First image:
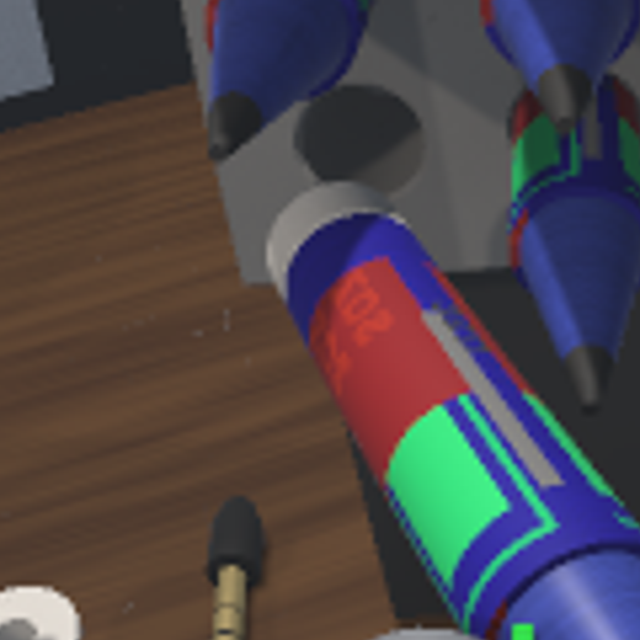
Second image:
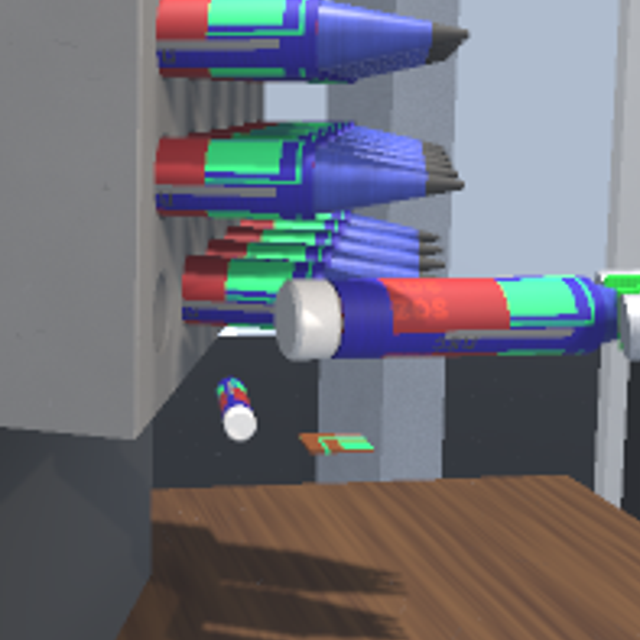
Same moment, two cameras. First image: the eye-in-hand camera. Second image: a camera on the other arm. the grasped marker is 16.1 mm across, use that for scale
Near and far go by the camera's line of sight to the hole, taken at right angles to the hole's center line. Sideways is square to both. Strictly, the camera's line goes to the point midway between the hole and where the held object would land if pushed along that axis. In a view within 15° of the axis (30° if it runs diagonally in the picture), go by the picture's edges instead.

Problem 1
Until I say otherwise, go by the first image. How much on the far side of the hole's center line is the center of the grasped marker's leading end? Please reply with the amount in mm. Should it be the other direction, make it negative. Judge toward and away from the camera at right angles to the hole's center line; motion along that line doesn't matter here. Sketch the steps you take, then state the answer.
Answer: The first image: leading end at (332, 242), hole at (361, 145)
The second image: leading end at (285, 319), hole at (162, 312)
Let g be the gap along the axis, d the offset away from the first image's camera, and s the offset to the right in the first image
s ≈ -0.1 mm
In the first image it looks 11.5 mm out along the axis: 0.47 g + 0.88 d = 11.5
In the second image it looks 24.5 mm out along the axis: 0.98 g - 0.04 d + 0.21 s = 24.5
Solving: g = 25.0 mm, d = -0.3 mm
Answer: -0.3
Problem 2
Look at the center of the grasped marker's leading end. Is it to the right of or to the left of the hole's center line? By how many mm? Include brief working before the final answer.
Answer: Leading end at (332, 242), hole at (361, 145)
Gap along the axis ≈ 25.1 mm
Pushed straight in, it lands at (361, 143)
Its miss has a component of 0.8 px to the left
Scale that way ≈ 7.6 px/mm
Offset = 0.8 / 7.6 = 0.1 mm
Answer: left, 0.1 mm
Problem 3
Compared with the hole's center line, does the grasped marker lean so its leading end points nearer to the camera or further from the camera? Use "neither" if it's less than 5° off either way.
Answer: further
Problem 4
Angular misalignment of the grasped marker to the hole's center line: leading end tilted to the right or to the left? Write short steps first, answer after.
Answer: Leading end at (332, 242)
50 mm back along its center line: (505, 512)
If it were straight, that would be at (251, 558)
The difference has a component of 234.7 px to the right
At about 12.2 px/mm, that's 234.7 / 12.2 = 19.2 mm
Its back end leans asin(19.2 / 50) = 23° that way, so its leading end points to the left
Answer: left
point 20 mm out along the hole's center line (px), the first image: (339, 222)
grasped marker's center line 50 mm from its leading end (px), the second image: (519, 315)
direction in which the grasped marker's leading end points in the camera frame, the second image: [-0.99, 0.00, -0.14]
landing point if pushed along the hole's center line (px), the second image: (162, 311)
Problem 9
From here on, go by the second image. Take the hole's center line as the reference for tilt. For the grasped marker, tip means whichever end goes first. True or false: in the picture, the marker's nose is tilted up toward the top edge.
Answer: False
